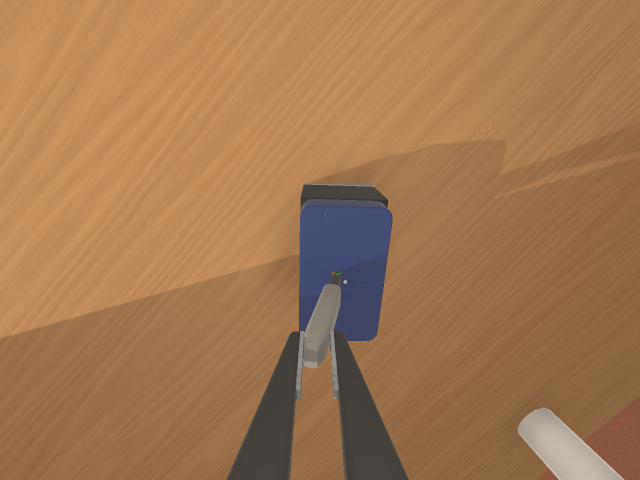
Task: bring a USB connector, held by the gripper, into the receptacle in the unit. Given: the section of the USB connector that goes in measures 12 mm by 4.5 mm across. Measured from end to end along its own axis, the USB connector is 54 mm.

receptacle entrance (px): (335, 281)
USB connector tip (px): (336, 284)
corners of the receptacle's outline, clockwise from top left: (332, 271), (340, 271), (339, 291), (331, 290)
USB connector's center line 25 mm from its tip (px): (326, 311)
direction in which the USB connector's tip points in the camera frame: [0.23, -0.35, 0.91]
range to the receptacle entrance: 15.3 cm
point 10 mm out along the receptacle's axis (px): (337, 291)
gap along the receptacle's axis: 3.2 mm
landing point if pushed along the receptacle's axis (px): (335, 281)
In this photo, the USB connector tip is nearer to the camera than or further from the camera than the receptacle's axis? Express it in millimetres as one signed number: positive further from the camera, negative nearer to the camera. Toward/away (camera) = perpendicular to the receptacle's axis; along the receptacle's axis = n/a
0.0
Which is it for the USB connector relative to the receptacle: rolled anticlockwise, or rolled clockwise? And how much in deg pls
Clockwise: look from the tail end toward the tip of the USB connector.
2 degrees anticlockwise
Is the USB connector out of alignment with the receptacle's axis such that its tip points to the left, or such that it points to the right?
right
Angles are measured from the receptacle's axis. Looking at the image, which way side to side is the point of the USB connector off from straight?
Right
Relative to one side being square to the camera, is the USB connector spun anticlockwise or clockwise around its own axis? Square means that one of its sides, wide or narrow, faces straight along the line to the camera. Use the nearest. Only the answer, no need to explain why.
anticlockwise
